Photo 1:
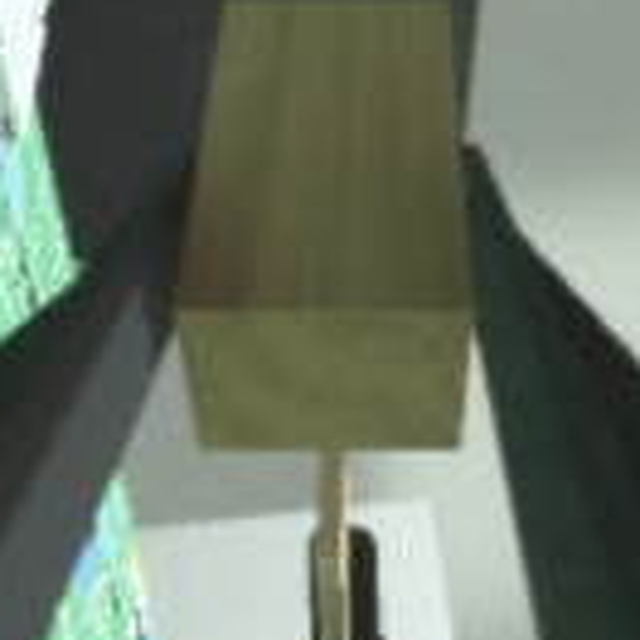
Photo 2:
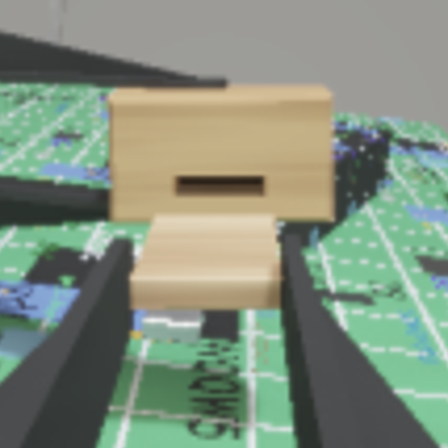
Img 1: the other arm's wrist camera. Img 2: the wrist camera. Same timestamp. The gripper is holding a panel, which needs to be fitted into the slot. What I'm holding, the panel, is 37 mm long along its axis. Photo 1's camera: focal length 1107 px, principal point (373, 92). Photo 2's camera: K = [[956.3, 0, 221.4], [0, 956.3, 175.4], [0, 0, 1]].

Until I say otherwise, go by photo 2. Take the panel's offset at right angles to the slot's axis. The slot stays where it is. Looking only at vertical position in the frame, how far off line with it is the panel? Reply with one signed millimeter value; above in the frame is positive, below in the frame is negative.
+3.8 mm
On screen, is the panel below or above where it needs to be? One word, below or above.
above
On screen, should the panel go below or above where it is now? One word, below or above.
below
